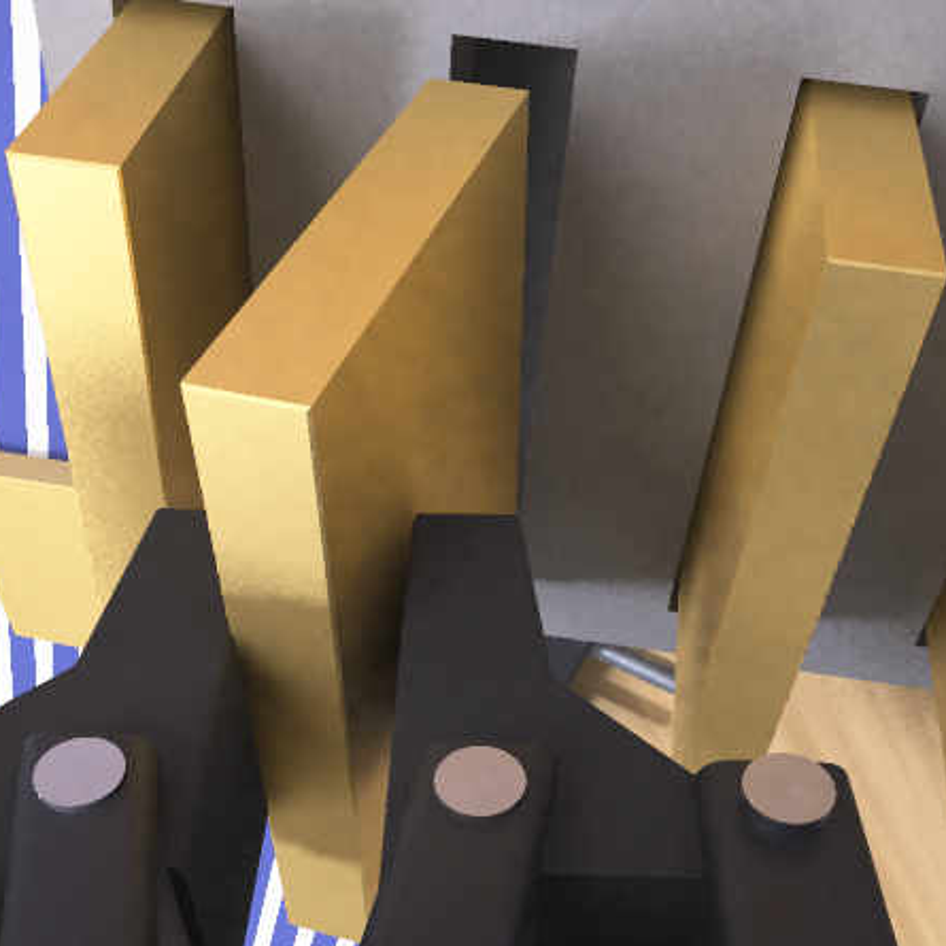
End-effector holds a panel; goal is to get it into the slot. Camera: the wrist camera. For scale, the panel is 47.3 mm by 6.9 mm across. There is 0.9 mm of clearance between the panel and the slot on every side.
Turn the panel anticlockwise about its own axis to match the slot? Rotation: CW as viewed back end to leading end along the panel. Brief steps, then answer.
Across its leading end, its midline runs from [438, 386] to [520, 400]
Matched to the slot, that would run from [438, 383] to [520, 403]
So it's rolled about 4° anticlockwise
Answer: no
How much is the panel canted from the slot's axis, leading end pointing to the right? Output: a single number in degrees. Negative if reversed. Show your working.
Leading end at [479, 393]
30 mm back along its center line: [343, 641]
If it were straight, that would be at [420, 652]
The difference has a component of 77.6 px to the left
At about 15.26 px/mm, that's 77.6 / 15.26 = 5.1 mm
Its back end leans asin(5.1 / 30) = 10° that way, so its leading end points to the right
Answer: 10
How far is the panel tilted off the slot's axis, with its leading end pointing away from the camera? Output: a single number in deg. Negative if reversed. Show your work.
If it were straight, the panel would be seen about 34° from end-on
It's seen about 37° from end-on
Its back end leans 37 - 34 = 3° further from the camera, so its leading end points nearer to the camera
Answer: -3
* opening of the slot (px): [487, 360]
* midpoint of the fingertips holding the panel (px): [346, 612]
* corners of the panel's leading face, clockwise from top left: [430, 77], [529, 89], [513, 618], [444, 603]
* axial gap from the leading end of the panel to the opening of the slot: 5.0 mm
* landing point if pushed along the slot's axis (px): [487, 359]
